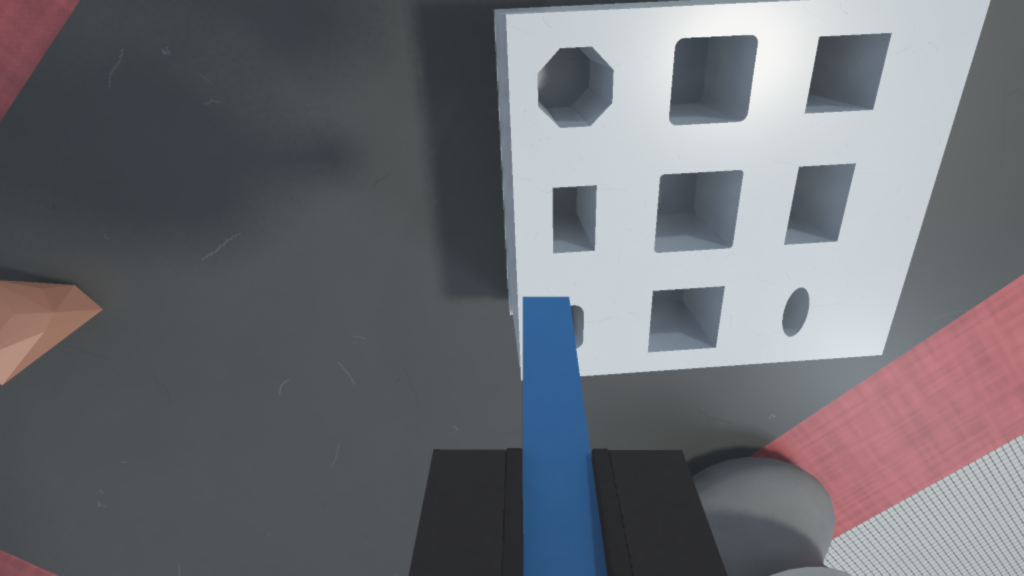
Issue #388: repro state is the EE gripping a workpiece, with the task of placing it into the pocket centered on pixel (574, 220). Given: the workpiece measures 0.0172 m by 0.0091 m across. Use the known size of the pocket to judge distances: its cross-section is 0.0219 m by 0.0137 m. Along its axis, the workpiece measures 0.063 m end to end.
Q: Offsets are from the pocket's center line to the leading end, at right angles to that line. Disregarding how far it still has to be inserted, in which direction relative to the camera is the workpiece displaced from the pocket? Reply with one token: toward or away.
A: toward
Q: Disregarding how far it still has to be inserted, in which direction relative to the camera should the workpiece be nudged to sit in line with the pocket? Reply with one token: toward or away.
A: away
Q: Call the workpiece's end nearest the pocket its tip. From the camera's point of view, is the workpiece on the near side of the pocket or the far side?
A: The near side.
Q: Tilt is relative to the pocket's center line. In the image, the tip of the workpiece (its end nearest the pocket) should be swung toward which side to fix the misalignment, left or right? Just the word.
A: left
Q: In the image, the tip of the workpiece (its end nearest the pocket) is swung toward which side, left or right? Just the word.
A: right
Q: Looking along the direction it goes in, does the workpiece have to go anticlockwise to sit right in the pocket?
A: Yes
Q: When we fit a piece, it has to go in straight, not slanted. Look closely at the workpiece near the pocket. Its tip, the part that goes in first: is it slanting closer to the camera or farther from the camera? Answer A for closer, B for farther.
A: A
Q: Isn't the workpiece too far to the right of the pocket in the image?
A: No
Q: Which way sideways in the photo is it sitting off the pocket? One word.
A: left
